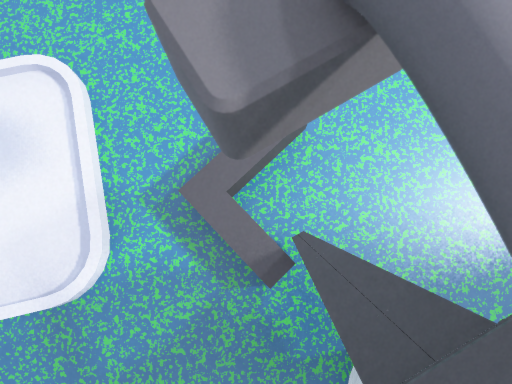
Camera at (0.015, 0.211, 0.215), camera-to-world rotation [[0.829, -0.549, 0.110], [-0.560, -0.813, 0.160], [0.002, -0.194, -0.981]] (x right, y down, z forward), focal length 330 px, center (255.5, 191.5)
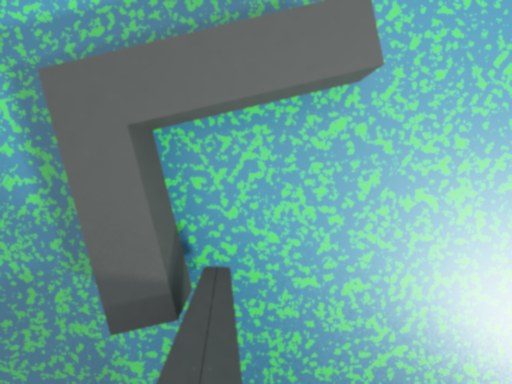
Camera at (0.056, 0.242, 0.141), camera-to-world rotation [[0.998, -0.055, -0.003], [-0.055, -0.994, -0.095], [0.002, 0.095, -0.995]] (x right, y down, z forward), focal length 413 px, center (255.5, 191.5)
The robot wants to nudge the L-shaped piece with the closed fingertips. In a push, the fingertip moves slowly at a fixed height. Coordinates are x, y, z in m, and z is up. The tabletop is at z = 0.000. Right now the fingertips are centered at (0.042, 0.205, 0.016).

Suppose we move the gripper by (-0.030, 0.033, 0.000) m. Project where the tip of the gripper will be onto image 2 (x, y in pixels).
(112, 175)

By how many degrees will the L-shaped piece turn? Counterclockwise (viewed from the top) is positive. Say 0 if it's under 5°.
-25
